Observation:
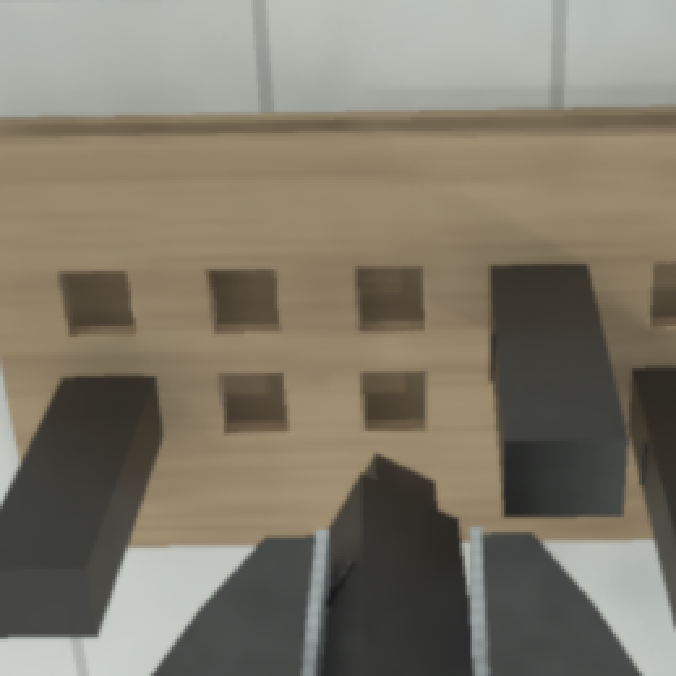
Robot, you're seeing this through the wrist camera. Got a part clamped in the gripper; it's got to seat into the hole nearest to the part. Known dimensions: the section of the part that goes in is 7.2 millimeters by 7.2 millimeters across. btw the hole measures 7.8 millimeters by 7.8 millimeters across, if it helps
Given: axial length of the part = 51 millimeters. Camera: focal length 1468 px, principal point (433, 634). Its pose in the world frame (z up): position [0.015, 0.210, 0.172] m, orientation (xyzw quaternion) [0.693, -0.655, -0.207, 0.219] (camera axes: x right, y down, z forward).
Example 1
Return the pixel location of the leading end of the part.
(389, 492)
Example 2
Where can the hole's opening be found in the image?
(394, 402)
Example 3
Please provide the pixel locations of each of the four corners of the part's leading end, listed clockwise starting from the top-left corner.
(375, 450), (435, 479), (403, 532), (344, 505)
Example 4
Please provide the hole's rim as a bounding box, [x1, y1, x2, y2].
[360, 372, 427, 431]
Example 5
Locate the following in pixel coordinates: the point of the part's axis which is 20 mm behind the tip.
(394, 588)
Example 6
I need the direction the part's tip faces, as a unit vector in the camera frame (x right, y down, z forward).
[-0.05, -0.54, 0.84]
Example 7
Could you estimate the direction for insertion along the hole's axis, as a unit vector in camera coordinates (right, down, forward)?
[0.00, -0.58, 0.82]
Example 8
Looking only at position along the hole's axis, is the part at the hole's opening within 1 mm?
no
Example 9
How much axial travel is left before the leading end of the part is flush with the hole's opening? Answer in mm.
25 mm
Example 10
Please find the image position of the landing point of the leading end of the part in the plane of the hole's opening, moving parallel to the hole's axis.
(394, 390)
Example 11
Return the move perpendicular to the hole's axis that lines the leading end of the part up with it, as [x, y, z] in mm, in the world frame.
[-1.6, 0.0, 0.0]
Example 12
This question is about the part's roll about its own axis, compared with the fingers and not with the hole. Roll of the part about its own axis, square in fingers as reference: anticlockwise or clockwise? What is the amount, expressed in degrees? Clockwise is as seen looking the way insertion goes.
clockwise, 30.0°
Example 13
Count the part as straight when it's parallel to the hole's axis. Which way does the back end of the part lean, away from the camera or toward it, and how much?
Toward the camera, 2.9 degrees.
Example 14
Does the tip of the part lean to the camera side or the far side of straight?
It leans to the far side, by 2.9°.
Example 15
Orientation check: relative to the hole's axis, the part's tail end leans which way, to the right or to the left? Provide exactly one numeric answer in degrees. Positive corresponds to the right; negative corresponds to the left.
2.7
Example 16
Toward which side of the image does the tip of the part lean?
Left
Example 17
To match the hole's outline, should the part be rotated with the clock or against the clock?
against
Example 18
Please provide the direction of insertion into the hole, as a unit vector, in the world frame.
[0.00, 0.00, -1.00]
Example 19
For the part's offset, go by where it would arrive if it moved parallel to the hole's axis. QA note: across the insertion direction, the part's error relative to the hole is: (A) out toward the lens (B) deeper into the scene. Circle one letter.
A
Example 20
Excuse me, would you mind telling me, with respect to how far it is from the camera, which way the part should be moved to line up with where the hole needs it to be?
Farther from the camera
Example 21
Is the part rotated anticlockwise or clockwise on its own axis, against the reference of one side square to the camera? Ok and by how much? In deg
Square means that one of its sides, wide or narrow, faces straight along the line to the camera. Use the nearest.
clockwise, 30.9°
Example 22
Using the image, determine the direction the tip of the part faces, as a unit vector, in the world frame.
[-0.05, 0.05, -1.00]
